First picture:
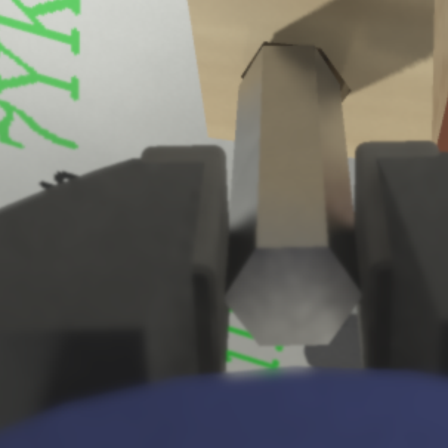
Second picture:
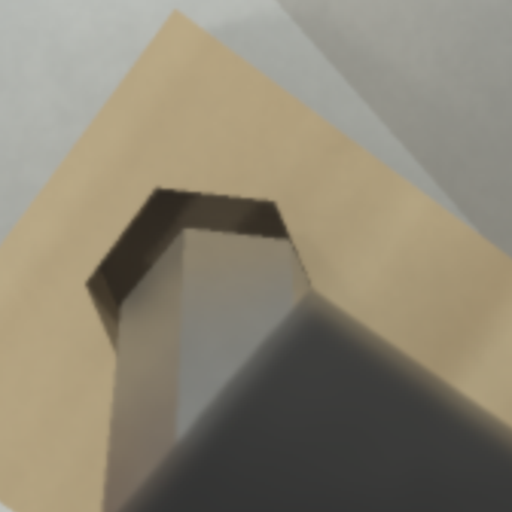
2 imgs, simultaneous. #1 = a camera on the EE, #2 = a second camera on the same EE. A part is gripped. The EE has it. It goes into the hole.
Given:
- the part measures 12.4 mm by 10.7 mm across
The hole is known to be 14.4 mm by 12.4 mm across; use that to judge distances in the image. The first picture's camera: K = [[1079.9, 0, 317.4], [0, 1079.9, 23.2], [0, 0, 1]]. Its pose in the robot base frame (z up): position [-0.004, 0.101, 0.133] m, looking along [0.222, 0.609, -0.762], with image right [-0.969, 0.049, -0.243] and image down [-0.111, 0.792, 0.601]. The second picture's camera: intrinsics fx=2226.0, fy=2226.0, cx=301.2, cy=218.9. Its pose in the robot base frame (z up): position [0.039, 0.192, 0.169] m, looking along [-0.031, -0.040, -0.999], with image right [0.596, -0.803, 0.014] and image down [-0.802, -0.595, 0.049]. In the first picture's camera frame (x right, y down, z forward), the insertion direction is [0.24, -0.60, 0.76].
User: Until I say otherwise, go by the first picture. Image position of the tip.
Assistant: (289, 85)
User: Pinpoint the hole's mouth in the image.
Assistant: (295, 83)
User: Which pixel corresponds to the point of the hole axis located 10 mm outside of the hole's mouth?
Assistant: (273, 138)
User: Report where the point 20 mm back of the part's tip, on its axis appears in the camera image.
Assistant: (290, 172)
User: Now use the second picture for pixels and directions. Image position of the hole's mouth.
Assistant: (203, 297)
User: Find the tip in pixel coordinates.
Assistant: (225, 315)
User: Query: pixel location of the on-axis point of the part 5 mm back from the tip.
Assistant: (225, 355)
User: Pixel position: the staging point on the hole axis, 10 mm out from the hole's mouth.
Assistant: (198, 312)
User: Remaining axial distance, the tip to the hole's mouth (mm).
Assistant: 2 mm
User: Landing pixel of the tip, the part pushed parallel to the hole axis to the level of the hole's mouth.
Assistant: (226, 312)
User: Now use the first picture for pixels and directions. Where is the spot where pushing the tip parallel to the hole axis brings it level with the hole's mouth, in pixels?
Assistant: (294, 73)
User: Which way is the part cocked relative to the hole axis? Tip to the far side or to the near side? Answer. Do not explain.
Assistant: far side
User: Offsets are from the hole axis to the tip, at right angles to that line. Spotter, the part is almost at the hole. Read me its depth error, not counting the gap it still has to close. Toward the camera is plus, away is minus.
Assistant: +2 mm
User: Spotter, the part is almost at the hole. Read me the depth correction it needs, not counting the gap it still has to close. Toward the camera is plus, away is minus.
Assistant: -2 mm
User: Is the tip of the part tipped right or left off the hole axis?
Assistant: left
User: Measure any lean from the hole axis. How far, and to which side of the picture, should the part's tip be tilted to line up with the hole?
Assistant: 11° to the right
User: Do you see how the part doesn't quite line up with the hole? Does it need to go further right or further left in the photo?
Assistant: It needs to go further right.
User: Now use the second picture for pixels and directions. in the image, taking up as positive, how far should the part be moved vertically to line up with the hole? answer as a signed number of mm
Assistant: +1 mm
